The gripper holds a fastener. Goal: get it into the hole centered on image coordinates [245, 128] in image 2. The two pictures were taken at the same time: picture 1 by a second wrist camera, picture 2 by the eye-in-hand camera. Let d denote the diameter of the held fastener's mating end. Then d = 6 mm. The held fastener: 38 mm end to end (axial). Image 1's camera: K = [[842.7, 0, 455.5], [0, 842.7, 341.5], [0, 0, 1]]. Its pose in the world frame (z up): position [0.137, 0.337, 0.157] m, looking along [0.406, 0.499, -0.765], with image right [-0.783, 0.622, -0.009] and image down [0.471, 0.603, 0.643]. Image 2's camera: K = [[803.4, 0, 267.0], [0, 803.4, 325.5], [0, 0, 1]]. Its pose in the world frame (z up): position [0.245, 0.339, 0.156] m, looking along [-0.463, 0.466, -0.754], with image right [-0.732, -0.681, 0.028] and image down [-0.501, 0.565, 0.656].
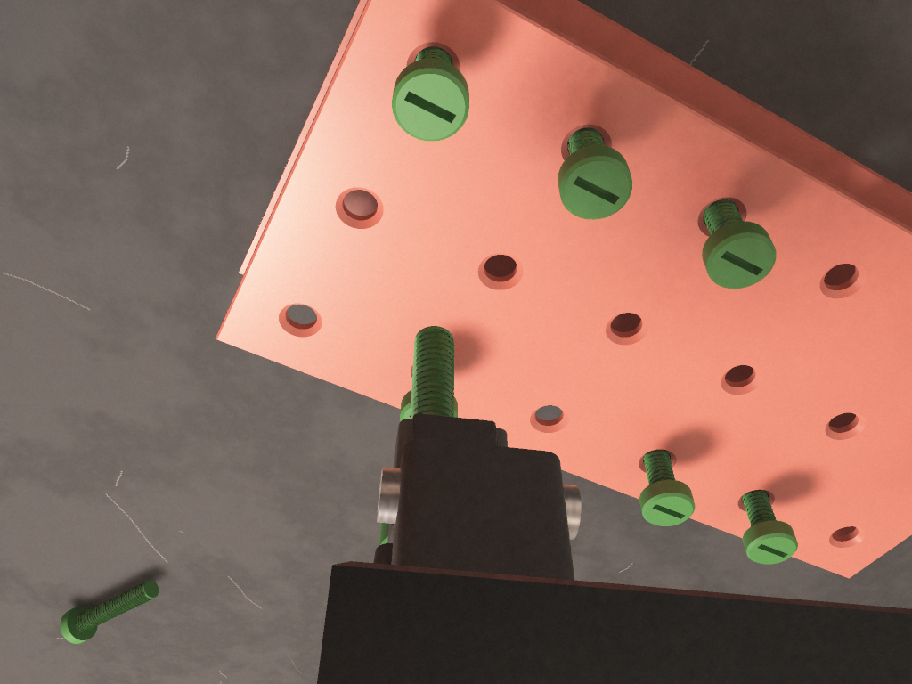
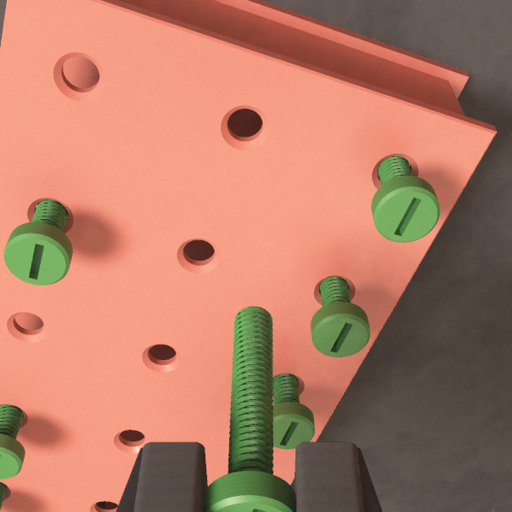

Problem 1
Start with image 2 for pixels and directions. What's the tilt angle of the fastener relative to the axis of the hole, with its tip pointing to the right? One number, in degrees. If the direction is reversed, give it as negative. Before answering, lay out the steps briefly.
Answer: Tip at (253, 319)
30 mm back along its center line: (250, 475)
If it were straight, that would be at (257, 473)
The difference has a component of 6.7 px to the left
At about 7.9 px/mm, that's 6.7 / 7.9 = 0.8 mm
Its rear end leans asin(0.8 / 30) = 2° that way, so its tip points to the right
Answer: 2

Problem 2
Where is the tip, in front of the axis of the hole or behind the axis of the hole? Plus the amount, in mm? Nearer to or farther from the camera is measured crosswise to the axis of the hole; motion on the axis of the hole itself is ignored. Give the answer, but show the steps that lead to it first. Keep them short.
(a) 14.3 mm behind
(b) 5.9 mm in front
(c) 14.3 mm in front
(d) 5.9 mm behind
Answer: Image 2: tip at (253, 319), hole at (245, 128)
Image 1: tip at (434, 339), hole at (359, 208)
Let g be the gap along the axis, d the offset away from image 2's camera, and s the offset to the right in image 2
s ≈ 0.8 mm
In image 2 it looks 28.7 mm out along the axis: 0.46 g + 0.89 d - 0.01 s = 28.7
In image 1 it looks 16.7 mm out along the axis: 0.53 g - 0.07 d - 0.85 s = 16.7
Solving: g = 34.7 mm, d = 14.3 mm
Answer: a

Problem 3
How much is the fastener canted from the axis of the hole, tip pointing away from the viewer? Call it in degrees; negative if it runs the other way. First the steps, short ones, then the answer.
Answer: Tip at (253, 319)
30 mm back along its center line: (250, 475)
If it were straight, that would be at (257, 473)
The difference has a component of 2.0 px away from the viewer
At about 5.0 px/mm, that's 2.0 / 5.0 = 0.4 mm
Its rear end leans asin(0.4 / 30) = 1° that way, so its tip points toward the viewer
Answer: -1

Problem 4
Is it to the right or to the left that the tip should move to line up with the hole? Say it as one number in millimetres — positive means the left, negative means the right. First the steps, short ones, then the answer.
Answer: Tip at (253, 319), hole at (245, 128)
Gap along the axis ≈ 34.9 mm
Pushed straight in, it lands at (250, 198)
Its miss has a component of 4.2 px to the right
Scale that way ≈ 5.51 px/mm
Offset = 4.2 / 5.51 = 0.8 mm
Answer: 0.8
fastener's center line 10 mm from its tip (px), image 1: (433, 387)
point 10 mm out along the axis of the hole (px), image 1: (353, 239)
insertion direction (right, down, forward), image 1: [0.01, -0.64, 0.77]
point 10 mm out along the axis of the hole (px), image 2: (245, 156)
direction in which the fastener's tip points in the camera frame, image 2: [0.00, -0.67, 0.75]
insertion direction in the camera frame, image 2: [-0.03, -0.66, 0.75]
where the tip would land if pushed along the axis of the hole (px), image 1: (440, 215)

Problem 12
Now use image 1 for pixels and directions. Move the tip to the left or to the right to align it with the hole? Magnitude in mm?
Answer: left, 14.4 mm

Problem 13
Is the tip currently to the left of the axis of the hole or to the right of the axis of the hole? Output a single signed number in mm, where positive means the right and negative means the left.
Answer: 14.4
